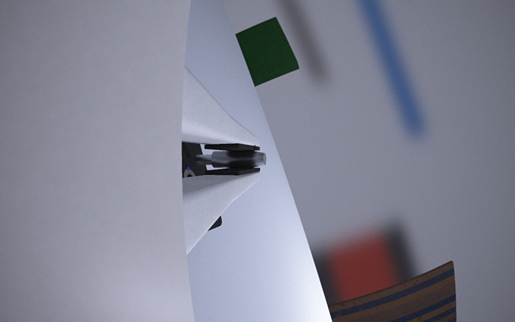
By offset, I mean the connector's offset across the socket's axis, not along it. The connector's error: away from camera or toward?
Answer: Away from the camera.
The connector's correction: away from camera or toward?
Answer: Toward the camera.
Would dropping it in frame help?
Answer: Yes
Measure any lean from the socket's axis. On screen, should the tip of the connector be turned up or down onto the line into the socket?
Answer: down
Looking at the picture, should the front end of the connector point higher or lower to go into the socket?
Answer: lower
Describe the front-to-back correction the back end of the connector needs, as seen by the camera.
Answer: Leaning away from the camera
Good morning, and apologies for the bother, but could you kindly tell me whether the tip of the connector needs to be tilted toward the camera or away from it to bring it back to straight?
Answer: Toward
